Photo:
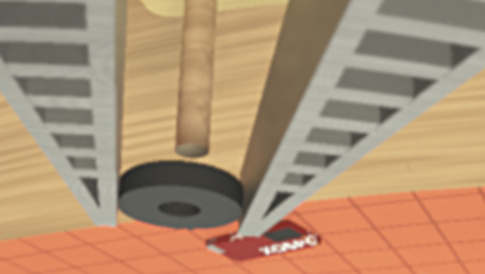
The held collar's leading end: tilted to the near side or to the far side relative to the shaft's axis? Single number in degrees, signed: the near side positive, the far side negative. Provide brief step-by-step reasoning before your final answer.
If it were straight, the held collar would be seen about 66° from end-on
It's seen about 68° from end-on
Its back end leans 68 - 66 = 2° to the far side, so its leading end points to the near side
Answer: 2
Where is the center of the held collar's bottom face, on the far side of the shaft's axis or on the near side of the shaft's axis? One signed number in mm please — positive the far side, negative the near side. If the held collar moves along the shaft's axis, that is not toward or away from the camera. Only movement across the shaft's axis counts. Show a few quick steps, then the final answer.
Leading end at (181,183), shaft at (191,151)
Gap along the axis ≈ 7.9 mm
Pushed straight on, it lands at (184,144)
Its miss has a component of 6.0 px to the near side
Scale that way ≈ 2.32 px/mm
Offset = 6.0 / 2.32 = 2.6 mm
Answer: -2.6
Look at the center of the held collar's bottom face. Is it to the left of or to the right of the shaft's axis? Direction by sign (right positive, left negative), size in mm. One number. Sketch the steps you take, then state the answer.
Leading end at (181,183), shaft at (191,151)
Gap along the axis ≈ 7.9 mm
Pushed straight on, it lands at (184,144)
Its miss has a component of 8.3 px left
Scale that way ≈ 5.42 px/mm
Offset = 8.3 / 5.42 = 1.5 mm
Answer: -1.5
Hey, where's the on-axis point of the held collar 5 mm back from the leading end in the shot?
(179,209)
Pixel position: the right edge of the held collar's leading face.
(243,188)
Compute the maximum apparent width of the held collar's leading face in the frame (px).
124 px
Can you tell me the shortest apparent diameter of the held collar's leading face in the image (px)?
46 px
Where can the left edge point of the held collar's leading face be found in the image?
(119,179)
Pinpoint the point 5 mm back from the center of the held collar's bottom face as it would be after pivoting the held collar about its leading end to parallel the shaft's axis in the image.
(180,208)
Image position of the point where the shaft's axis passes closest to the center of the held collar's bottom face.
(189,189)
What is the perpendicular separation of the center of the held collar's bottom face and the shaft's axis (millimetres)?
3.0 mm
